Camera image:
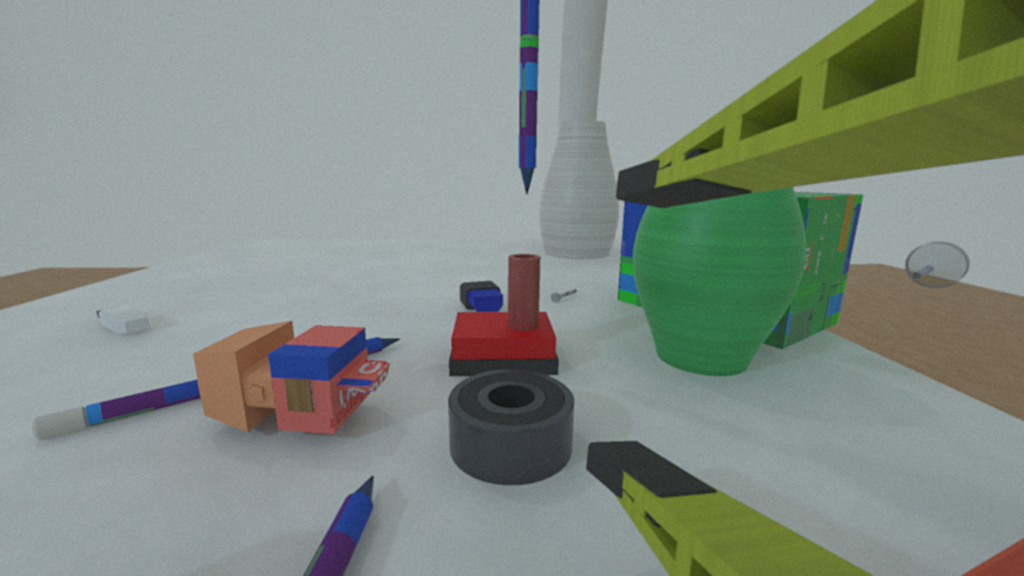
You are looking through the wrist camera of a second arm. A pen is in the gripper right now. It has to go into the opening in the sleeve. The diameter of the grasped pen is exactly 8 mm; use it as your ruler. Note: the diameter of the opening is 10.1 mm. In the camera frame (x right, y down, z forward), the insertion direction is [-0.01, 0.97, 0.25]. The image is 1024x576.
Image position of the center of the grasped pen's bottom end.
(526, 194)

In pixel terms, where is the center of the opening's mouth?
(524, 256)

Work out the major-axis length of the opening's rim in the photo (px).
22

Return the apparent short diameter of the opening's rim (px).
4

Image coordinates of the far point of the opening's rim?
(524, 254)

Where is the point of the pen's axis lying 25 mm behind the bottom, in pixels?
(527, 135)

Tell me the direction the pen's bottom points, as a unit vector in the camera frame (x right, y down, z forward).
[-0.01, 0.97, 0.25]

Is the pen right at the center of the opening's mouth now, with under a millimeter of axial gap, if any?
No

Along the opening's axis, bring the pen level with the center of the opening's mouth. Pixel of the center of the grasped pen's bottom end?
(525, 256)

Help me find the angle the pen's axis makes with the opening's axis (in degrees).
0
